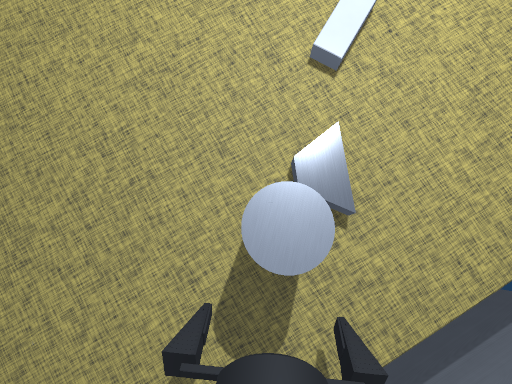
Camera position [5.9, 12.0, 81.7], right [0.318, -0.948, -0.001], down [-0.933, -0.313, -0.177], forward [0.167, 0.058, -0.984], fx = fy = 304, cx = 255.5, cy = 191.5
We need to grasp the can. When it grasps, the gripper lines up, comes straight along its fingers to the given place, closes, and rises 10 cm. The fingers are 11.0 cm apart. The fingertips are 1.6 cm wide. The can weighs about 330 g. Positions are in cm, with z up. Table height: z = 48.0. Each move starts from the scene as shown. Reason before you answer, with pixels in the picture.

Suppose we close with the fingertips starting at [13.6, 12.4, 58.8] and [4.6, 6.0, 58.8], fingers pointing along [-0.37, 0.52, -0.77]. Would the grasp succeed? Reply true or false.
Open fingertips: [282, 150] and [329, 290]
Their height above the table: 10.8 cm
Way in: clear.
The fingers overlap it by 2.1 cm from their tips.
Width at the pads: 6.1 cm
Once gripped, the pads press on it about 20° from head-on.
Weight: about 330 g
Center of mass: [281, 231]
The pads can hold that.
Answer: true

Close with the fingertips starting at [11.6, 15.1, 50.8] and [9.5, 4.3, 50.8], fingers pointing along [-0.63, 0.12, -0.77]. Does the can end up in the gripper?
Open fingertips: [245, 183] and [340, 236]
Their height above the table: 2.8 cm
Way in: clear.
The fingers overlap it by 1.8 cm from their tips.
They meet a corner or a slope.
That's too steep for friction to hold.
Answer: No.

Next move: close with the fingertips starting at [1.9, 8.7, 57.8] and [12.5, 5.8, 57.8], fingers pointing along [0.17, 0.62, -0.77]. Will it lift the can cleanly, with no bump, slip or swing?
Open fingertips: [280, 312] and [355, 191]
Their height above the table: 9.8 cm
Way in: clear.
The fingers overlap it by 1.2 cm from their tips.
They meet a corner or a slope.
That's too steep for friction to hold.
Answer: No.

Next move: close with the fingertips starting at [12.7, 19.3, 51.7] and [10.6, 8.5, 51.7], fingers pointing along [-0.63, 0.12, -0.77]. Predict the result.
Open fingertips: [209, 159] and [304, 212]
Their height above the table: 3.7 cm
Way in: a finger hits the can at [307, 211].
Answer: A finger hits the can on the way in.

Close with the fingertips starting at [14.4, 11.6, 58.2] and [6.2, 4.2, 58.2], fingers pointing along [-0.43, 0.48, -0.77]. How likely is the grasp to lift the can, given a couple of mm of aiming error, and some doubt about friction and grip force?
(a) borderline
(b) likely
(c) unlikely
Open fingertips: [294, 147] and [356, 276]
Their height above the table: 10.2 cm
Way in: clear.
The fingers overlap it by 0.8 cm from their tips.
They meet a corner or a slope.
That's too steep for friction to hold.
Answer: c
